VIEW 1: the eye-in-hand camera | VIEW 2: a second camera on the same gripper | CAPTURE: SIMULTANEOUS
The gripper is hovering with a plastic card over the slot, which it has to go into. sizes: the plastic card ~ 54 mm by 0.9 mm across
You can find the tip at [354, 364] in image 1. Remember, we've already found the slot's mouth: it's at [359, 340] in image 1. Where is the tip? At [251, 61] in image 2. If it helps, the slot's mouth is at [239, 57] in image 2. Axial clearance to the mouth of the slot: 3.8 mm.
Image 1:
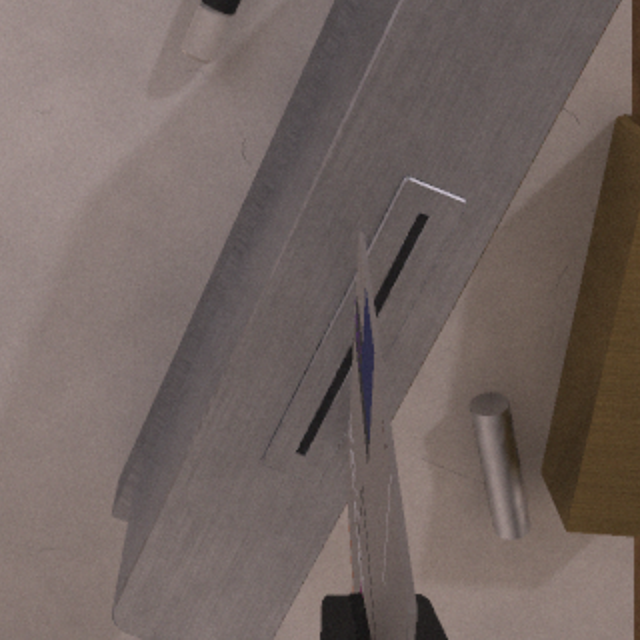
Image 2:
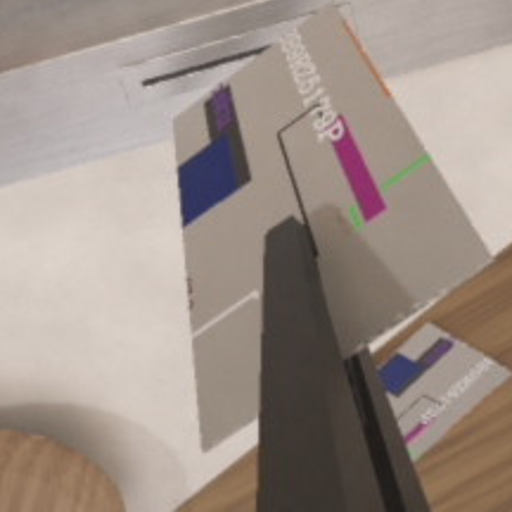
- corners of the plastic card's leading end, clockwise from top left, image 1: [358, 238], [363, 238], [351, 478], [346, 477]
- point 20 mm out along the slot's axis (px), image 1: [371, 399]
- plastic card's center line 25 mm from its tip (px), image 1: [362, 448]
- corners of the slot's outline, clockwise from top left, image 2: [142, 81], [334, 26], [336, 33], [144, 87]
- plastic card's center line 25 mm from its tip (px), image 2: [269, 117]
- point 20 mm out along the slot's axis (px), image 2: [247, 98]
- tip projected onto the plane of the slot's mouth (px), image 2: [250, 54]
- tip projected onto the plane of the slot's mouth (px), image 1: [352, 353]

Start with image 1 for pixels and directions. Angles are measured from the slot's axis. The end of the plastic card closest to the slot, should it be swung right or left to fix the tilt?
It should be swung left.

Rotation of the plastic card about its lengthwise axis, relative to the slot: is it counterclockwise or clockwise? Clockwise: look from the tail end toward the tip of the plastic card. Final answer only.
counterclockwise

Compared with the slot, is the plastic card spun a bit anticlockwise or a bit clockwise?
anticlockwise

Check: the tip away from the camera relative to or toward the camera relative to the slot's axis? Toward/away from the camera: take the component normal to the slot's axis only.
away

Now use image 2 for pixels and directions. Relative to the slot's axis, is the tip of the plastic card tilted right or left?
left
